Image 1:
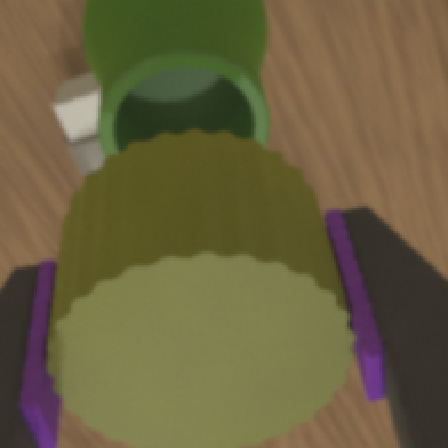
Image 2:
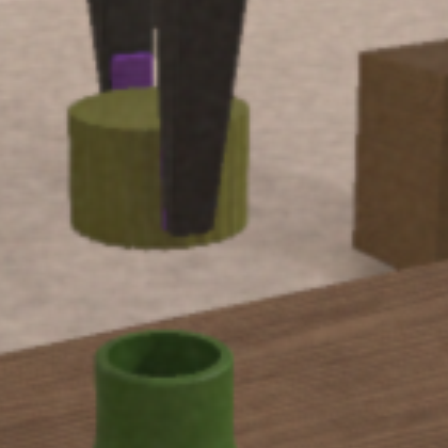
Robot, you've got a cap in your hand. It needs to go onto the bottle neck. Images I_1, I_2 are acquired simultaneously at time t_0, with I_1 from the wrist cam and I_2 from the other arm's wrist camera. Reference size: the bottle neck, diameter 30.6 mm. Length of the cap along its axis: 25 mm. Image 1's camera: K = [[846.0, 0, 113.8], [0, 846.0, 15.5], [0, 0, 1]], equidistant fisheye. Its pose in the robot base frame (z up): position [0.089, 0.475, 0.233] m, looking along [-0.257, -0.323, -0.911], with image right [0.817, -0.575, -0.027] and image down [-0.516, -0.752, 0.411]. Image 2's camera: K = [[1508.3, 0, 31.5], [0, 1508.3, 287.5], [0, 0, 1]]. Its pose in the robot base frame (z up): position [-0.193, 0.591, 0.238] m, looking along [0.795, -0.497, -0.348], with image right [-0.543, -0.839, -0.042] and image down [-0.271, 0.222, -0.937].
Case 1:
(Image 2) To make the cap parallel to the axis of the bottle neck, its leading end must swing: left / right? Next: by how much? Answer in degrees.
Right, 1°

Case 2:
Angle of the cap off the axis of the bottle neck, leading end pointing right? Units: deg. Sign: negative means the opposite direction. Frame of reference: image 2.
-1

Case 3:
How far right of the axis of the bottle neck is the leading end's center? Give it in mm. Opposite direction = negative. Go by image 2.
-0.7

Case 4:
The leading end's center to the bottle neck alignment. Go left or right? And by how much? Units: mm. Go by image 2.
Right, 0.7 mm
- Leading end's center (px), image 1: [192, 238]
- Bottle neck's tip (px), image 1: [184, 130]
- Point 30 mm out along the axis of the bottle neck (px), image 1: [193, 239]
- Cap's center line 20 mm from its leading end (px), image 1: [199, 339]
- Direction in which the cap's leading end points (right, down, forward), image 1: [0.03, -0.42, 0.91]
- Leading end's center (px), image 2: [158, 221]
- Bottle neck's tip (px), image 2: [163, 354]
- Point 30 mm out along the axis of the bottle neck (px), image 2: [161, 224]
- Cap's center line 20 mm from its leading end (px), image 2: [158, 130]
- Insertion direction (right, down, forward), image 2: [0.04, 0.94, 0.35]
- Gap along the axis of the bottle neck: 30.8 mm
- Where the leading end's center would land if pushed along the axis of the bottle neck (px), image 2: [160, 354]
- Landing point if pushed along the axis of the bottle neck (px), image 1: [183, 127]
